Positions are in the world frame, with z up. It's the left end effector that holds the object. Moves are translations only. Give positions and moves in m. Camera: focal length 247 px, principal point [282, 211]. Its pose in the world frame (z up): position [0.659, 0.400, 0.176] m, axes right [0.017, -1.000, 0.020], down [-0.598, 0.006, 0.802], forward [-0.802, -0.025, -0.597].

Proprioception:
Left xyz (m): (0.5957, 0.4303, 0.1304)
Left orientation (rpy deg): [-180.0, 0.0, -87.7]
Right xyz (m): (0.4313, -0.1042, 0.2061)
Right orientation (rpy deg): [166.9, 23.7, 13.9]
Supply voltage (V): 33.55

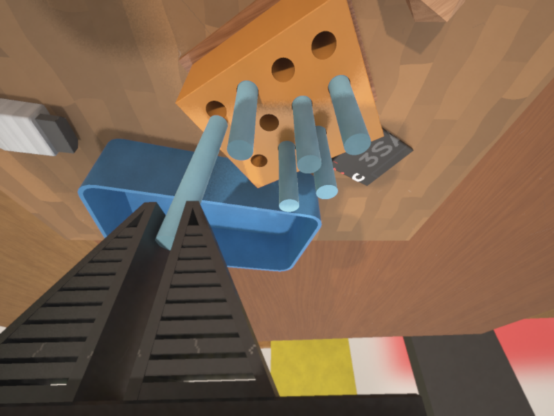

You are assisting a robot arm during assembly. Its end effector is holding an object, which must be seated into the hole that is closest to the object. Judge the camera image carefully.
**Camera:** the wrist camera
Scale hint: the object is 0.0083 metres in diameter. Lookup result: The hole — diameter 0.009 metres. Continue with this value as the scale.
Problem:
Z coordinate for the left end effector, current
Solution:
0.1304 m

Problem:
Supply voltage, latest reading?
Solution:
33.55 V
